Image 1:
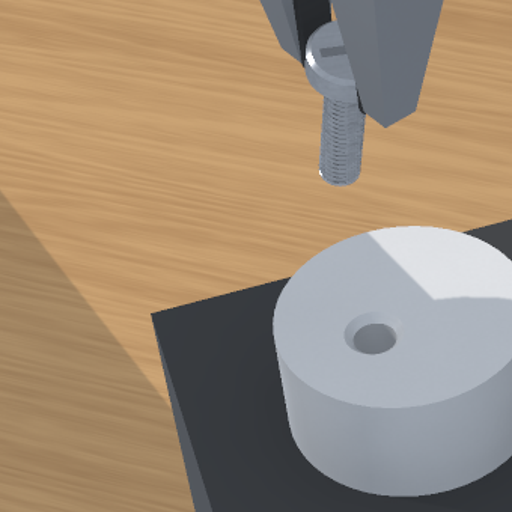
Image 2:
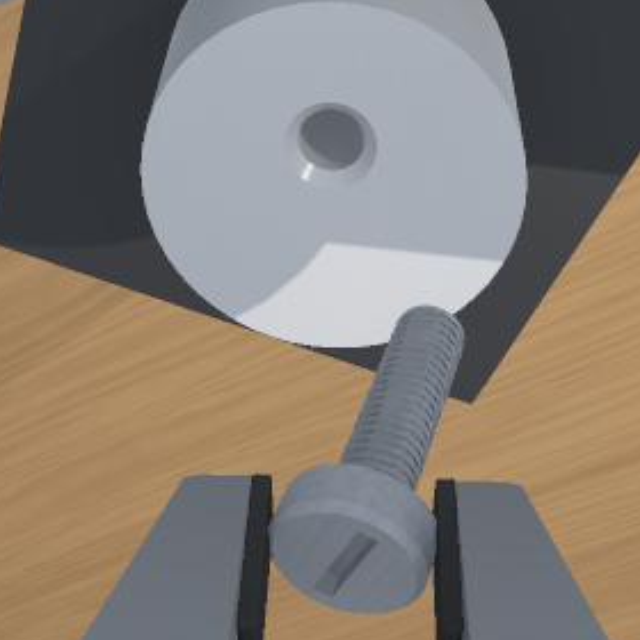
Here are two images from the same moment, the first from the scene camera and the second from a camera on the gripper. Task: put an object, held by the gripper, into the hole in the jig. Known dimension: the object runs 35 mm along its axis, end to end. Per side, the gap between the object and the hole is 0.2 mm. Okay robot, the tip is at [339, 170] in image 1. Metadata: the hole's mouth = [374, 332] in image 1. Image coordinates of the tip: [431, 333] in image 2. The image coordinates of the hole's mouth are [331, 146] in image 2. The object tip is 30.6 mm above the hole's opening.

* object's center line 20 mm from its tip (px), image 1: [345, 102]
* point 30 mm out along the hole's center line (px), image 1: [358, 216]
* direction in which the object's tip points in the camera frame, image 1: [-0.08, 0.55, 0.83]
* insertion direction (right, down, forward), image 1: [0.09, 0.70, 0.71]
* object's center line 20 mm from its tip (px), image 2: [385, 456]
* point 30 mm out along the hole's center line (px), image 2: [322, 291]
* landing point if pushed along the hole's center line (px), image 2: [423, 183]
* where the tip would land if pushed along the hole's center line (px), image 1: [356, 289]
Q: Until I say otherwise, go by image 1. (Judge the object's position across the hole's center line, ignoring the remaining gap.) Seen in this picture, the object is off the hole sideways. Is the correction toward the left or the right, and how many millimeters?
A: Toward the right, 2.3 mm
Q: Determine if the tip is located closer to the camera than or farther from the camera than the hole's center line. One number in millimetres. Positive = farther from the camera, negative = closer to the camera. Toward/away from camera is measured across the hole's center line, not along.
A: 12.6
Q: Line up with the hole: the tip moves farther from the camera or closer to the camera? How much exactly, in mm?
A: 12.6 mm closer
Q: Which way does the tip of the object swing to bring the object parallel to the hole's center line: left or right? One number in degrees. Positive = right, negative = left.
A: 8
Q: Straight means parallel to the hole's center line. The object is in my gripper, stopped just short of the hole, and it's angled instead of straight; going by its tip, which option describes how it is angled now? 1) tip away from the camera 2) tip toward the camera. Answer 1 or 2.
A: 1
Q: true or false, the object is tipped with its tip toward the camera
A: false
